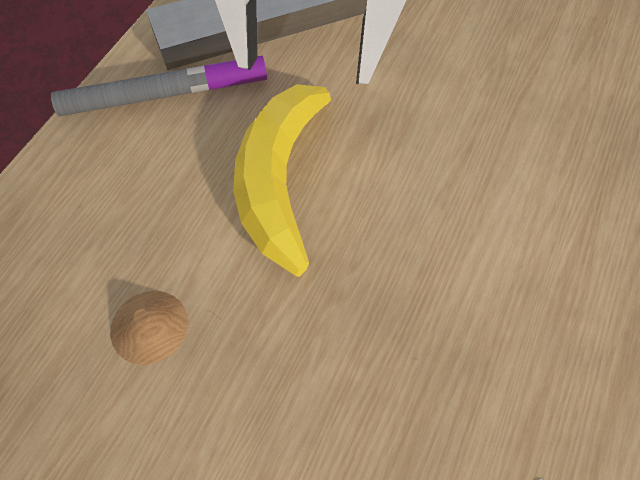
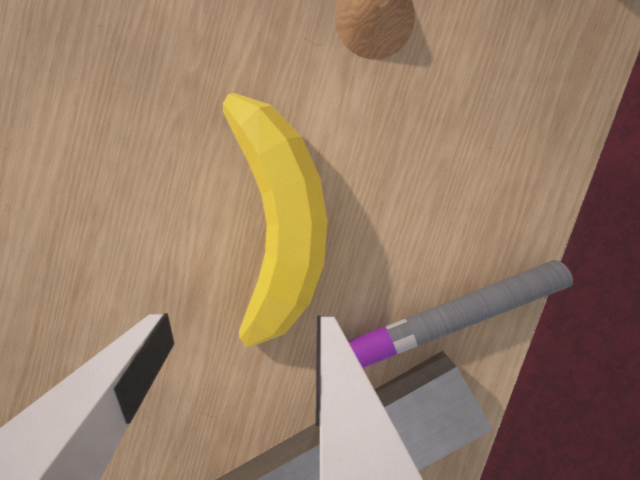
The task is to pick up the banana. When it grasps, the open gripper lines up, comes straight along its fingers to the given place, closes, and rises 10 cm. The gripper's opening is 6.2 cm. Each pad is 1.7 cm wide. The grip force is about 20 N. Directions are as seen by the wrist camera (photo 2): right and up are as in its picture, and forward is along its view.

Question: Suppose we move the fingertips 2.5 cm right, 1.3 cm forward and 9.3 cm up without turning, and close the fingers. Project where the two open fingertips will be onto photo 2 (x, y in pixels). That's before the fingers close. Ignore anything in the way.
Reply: (238, 121) and (370, 124)

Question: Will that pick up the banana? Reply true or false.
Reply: false

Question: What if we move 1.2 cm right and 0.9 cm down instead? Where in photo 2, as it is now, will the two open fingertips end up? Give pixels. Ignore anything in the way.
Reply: (199, 349) and (344, 351)

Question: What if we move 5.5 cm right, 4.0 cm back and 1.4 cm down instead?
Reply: (292, 408) and (494, 410)

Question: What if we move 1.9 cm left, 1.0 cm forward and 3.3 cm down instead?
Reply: (139, 394) and (274, 395)

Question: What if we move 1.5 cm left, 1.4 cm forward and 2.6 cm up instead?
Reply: (152, 265) and (284, 267)

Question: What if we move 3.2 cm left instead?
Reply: (97, 328) and (242, 330)
